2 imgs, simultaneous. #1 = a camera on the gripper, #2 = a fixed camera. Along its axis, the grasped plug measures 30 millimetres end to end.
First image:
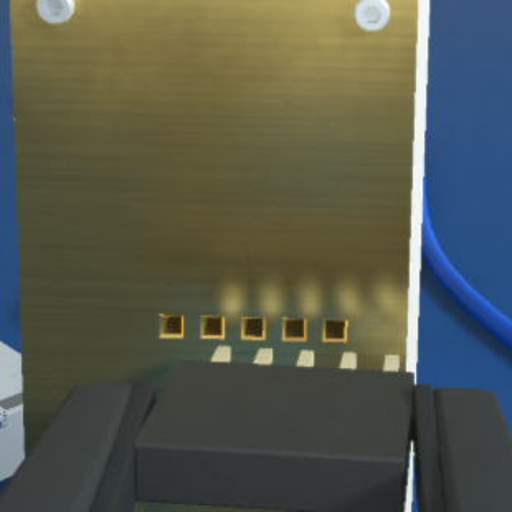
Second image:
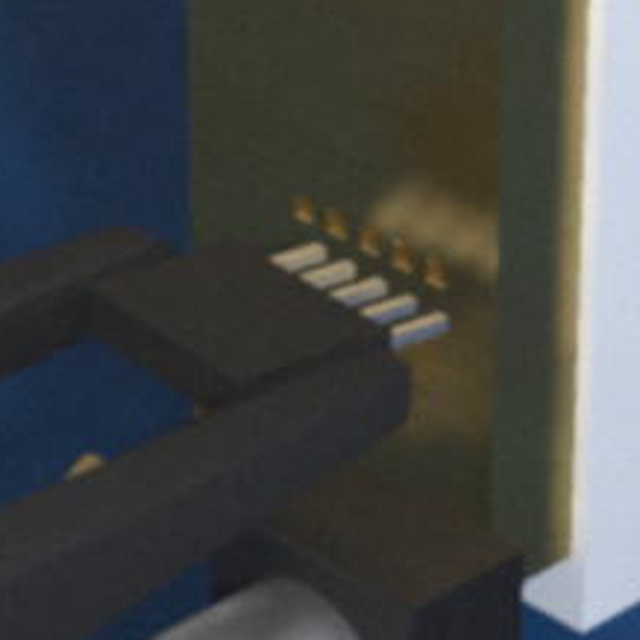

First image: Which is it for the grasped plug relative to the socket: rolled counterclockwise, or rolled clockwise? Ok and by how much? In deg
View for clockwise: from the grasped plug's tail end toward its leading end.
0.8 degrees counterclockwise
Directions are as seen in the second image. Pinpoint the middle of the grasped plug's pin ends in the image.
(381, 286)
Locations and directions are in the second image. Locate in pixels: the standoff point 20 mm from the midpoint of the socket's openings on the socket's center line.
(235, 301)
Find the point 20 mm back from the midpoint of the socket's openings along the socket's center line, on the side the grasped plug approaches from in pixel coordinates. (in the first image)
(237, 410)
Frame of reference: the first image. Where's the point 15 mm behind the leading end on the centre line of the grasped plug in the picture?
(289, 412)
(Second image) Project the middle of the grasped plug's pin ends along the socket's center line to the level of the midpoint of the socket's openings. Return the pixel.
(414, 270)
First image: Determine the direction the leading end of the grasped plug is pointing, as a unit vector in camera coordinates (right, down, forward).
[0.10, -0.13, 0.99]
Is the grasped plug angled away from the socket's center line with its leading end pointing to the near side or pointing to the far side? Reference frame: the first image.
far side
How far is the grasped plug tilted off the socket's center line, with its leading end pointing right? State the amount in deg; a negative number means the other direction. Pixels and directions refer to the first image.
+5.4
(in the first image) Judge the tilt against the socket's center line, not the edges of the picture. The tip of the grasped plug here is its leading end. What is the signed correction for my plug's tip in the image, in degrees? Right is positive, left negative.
-5.4°
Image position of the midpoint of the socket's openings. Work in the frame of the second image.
(368, 239)
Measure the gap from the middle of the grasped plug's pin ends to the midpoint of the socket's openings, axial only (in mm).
5.1
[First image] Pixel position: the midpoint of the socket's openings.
(253, 328)
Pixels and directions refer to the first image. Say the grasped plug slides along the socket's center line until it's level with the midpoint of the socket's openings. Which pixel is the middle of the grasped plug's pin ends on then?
(309, 337)
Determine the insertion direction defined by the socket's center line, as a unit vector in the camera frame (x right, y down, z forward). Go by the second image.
[0.78, -0.31, 0.54]
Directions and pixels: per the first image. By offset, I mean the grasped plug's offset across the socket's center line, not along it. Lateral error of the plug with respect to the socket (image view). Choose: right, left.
Right
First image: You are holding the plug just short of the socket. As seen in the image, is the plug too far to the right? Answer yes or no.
Yes
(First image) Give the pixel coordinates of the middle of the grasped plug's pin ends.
(307, 356)
